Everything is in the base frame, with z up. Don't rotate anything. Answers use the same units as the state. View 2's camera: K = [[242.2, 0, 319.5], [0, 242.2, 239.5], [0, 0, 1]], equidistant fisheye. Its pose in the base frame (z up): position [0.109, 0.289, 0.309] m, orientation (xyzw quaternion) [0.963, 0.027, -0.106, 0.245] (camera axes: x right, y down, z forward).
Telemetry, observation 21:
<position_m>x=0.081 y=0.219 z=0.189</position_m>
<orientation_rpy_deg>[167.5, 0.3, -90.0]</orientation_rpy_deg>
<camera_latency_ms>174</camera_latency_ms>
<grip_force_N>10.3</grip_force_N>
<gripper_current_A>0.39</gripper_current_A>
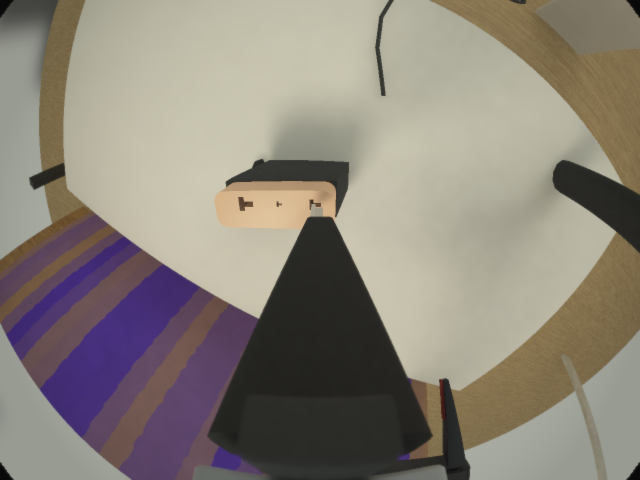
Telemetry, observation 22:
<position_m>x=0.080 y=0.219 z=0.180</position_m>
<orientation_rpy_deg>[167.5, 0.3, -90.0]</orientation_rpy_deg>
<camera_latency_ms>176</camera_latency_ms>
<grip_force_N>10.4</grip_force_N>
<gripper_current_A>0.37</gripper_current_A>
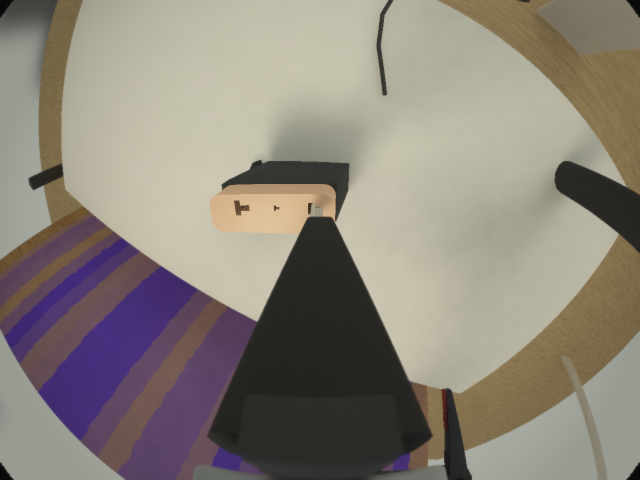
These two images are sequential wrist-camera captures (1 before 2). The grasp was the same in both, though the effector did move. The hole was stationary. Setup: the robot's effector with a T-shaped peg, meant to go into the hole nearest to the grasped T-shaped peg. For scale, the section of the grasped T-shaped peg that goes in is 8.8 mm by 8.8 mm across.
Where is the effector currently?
x=0.080 y=0.219 z=0.180

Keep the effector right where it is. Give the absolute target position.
x=0.080 y=0.219 z=0.180

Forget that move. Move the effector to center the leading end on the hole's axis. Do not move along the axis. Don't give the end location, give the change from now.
x=-0.003 y=0.000 z=0.000
